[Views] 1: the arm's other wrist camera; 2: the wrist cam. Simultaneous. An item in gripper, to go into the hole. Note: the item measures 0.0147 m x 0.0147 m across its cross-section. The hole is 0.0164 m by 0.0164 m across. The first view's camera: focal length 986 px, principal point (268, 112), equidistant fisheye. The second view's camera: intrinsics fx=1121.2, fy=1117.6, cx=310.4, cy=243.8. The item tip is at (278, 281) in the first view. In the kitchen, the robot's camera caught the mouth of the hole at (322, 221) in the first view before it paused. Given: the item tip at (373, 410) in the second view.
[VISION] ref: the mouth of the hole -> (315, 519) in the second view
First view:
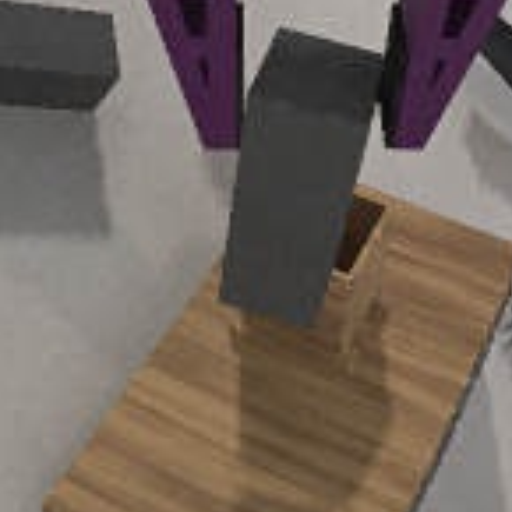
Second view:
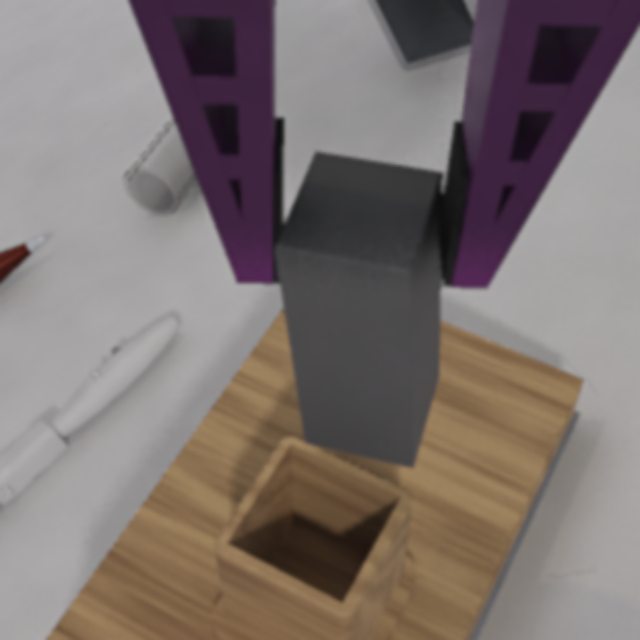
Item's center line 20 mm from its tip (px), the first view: (297, 189)
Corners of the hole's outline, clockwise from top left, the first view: (298, 171), (387, 206), (347, 275), (254, 235)
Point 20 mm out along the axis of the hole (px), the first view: (334, 132)
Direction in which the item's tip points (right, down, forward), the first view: [-0.12, 0.74, 0.66]
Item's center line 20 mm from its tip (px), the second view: (367, 322)
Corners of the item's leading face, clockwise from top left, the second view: (336, 355), (439, 377), (413, 469), (305, 444)
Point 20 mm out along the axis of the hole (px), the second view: (315, 435)
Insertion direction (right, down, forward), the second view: [0.00, 0.66, 0.75]
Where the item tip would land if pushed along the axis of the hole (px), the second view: (372, 421)
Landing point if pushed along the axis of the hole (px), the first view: (277, 292)

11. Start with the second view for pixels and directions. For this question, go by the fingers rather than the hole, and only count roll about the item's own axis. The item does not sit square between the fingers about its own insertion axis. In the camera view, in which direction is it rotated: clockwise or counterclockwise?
Clockwise

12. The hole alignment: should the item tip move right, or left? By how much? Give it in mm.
7.1 mm left

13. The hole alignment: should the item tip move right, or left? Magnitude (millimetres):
7.1 mm left

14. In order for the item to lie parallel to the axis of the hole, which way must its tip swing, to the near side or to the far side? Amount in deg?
1 degree to the near side

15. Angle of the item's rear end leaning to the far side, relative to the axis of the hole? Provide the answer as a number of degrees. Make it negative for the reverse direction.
-1

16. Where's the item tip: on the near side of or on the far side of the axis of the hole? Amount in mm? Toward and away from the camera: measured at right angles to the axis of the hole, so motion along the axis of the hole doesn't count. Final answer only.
15.0 mm to the far side

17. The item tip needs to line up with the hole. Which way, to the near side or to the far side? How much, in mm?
15.0 mm to the near side

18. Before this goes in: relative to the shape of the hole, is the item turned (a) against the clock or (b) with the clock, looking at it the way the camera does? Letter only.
a

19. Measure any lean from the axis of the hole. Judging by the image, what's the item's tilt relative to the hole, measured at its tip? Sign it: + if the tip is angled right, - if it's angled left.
4°

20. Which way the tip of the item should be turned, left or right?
It should be turned to the left.
